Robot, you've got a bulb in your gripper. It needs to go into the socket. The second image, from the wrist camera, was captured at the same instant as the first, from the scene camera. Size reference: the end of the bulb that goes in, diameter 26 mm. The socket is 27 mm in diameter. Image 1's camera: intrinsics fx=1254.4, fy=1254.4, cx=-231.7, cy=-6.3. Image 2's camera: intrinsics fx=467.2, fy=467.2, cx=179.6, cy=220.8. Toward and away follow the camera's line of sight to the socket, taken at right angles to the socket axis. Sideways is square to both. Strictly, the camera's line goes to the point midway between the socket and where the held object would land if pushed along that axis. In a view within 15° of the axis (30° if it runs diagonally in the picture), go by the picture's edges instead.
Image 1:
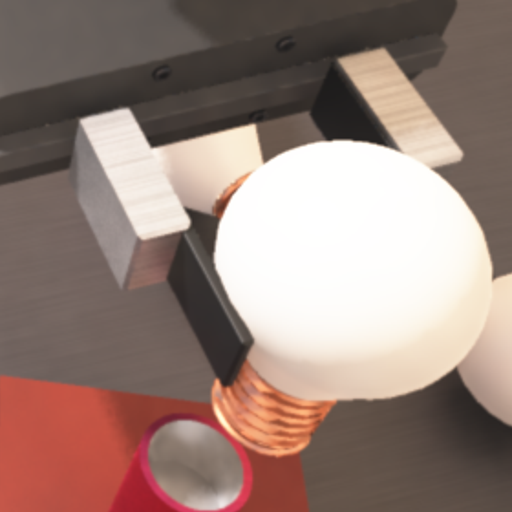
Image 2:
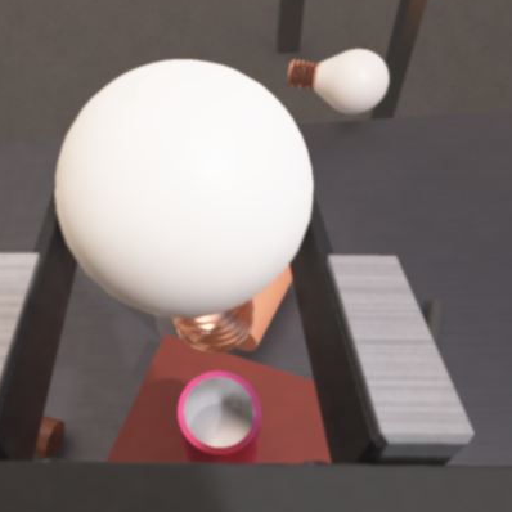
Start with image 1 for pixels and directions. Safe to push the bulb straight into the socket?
No. Tilt the bulb's upper end 6° to the near side, pivoting on its leading end. Shift the bulb 7.5 mm left and 6.3 mm to the far side. Then slide it straight in.
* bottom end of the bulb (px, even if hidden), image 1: (259, 412)
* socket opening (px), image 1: (195, 464)
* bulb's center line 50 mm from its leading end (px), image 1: (332, 292)
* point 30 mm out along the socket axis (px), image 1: (222, 414)
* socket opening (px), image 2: (219, 410)
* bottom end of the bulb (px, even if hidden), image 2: (215, 317)
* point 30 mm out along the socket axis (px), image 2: (217, 374)
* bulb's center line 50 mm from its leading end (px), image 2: (190, 217)
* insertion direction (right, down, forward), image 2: [0.08, 0.69, 0.72]
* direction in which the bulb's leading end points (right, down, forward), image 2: [0.18, 0.64, 0.75]
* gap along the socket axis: 49.8 mm
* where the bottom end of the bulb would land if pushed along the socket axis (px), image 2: (218, 385)
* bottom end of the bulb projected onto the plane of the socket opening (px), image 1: (210, 497)
